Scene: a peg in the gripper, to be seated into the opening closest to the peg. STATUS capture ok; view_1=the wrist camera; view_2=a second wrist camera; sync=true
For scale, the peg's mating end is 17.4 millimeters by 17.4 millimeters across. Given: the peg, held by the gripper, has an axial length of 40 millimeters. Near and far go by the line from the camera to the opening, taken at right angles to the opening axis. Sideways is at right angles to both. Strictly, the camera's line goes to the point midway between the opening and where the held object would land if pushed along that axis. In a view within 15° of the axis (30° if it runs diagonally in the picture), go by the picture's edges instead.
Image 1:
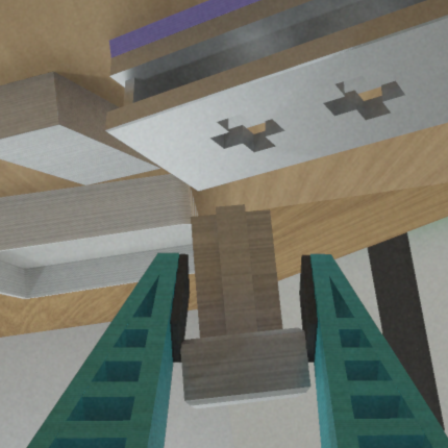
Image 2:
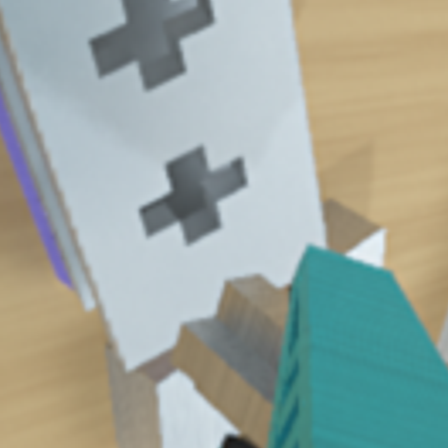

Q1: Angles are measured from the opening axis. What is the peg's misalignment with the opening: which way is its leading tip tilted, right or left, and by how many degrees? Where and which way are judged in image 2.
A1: Left, 9 degrees

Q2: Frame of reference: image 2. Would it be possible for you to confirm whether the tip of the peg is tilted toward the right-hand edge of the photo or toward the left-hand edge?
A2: It is tilted toward the left-hand edge.

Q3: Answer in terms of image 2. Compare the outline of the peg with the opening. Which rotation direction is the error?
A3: Clockwise

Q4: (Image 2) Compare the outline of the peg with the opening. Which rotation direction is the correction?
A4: Counterclockwise

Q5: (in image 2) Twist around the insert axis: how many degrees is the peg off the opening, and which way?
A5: 31°, clockwise

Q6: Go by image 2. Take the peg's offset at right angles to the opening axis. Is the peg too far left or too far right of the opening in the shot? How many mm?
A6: Left, 8.2 mm
